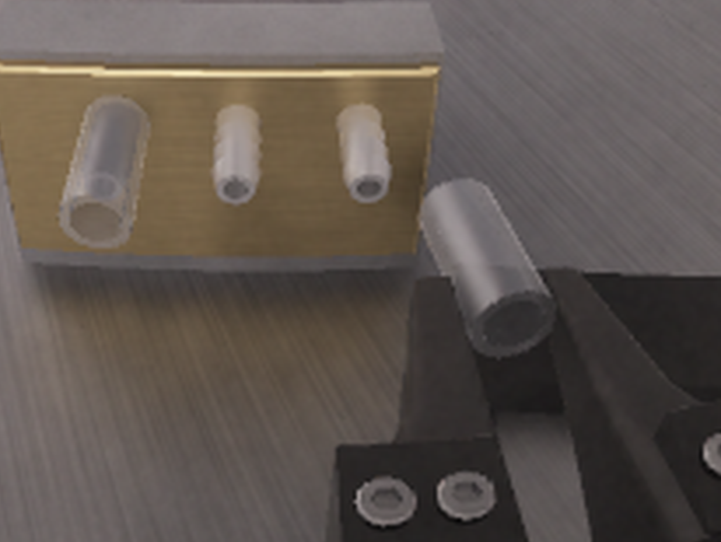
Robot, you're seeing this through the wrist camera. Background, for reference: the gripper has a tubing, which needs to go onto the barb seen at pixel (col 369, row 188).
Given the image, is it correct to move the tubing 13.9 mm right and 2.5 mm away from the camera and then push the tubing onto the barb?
No. That move goes the wrong way. Swing the tubing's rear end 7.5° left and 5.4° away from the camera, pivoting on its leading end. Move the tubing 13.9 mm left and 2.5 mm away from the camera. Then push it straight on.

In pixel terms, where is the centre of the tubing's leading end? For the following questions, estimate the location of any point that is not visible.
[455, 209]

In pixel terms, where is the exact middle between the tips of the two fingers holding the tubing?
[494, 281]

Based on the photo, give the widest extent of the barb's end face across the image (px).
39

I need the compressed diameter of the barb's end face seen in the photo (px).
28

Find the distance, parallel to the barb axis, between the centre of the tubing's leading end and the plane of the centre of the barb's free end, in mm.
12.7 mm

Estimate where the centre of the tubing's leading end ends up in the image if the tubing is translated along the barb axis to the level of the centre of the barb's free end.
[443, 162]

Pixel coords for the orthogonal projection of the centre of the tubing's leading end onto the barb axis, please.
[376, 237]
